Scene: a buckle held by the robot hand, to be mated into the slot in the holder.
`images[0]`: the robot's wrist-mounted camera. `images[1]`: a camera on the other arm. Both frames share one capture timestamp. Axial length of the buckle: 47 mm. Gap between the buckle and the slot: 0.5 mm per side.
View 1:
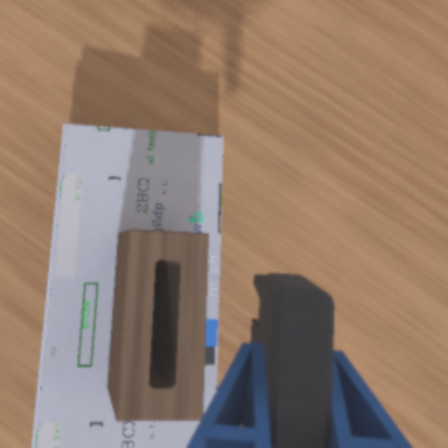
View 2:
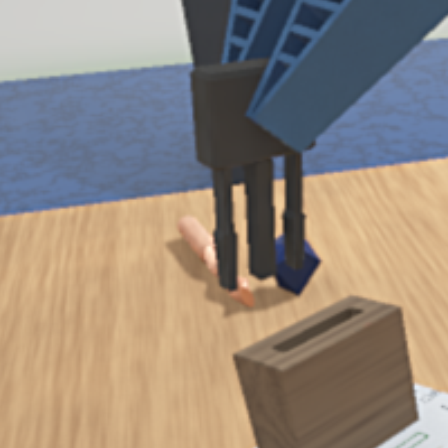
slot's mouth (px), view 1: (165, 322)
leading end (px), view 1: (262, 331)
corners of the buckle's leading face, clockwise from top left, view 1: (253, 273), (276, 275), (271, 391), (247, 389)
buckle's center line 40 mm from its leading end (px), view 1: (291, 394)
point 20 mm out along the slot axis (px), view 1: (183, 336)
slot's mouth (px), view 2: (319, 328)
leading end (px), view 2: (262, 276)
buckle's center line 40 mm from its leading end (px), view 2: (256, 100)
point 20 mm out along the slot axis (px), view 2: (300, 243)
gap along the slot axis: 9.7 mm
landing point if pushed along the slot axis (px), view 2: (271, 314)
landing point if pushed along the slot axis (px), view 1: (248, 325)
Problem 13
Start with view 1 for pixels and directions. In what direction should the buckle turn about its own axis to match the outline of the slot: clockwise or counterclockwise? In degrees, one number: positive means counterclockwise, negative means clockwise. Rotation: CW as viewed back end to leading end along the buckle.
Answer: +2
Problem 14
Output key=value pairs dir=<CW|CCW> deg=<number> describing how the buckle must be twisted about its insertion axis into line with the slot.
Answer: dir=CCW deg=2
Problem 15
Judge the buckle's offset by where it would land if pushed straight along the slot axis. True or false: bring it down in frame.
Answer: False
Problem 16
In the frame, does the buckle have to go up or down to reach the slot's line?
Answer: It has to go up in the frame.
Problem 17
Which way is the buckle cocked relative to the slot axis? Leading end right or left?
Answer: right
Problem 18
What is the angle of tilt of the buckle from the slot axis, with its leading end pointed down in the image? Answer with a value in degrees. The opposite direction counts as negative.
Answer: -4
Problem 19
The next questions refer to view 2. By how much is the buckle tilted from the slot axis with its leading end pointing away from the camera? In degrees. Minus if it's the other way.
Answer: +8
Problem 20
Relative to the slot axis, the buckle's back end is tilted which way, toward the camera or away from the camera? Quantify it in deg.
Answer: toward, 8°
